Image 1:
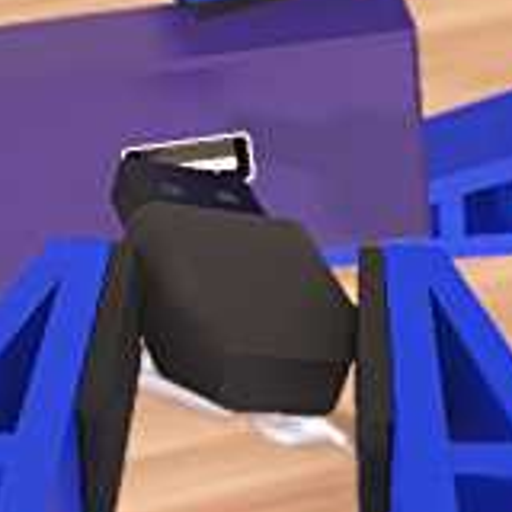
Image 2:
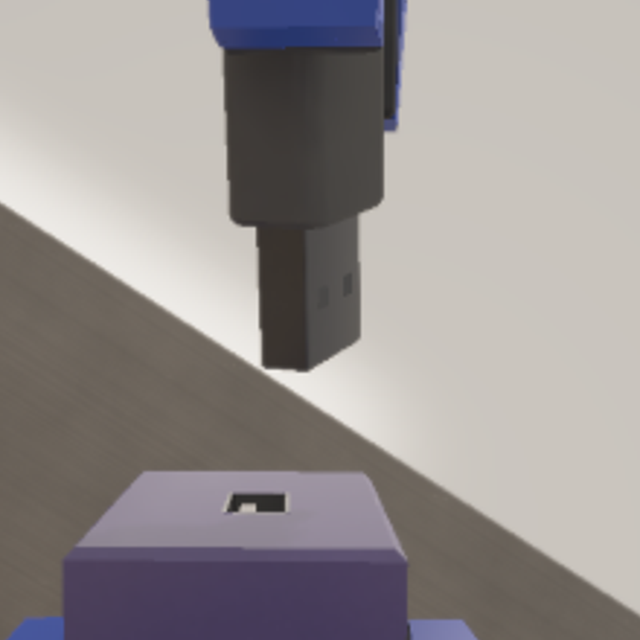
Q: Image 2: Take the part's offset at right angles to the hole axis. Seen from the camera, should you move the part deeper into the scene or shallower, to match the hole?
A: Shallower
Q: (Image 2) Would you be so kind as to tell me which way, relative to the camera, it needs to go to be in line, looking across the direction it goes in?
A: Toward the camera
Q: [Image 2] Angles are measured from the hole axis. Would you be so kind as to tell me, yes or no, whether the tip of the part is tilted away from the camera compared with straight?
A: Yes
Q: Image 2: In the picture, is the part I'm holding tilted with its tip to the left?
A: No
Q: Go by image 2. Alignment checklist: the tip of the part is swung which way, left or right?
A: right
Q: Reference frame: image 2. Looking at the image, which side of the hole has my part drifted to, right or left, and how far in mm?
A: Right, 5 mm
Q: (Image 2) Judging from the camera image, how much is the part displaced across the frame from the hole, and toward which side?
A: 5 mm toward the right
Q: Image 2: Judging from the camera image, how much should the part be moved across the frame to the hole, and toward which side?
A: 5 mm toward the left
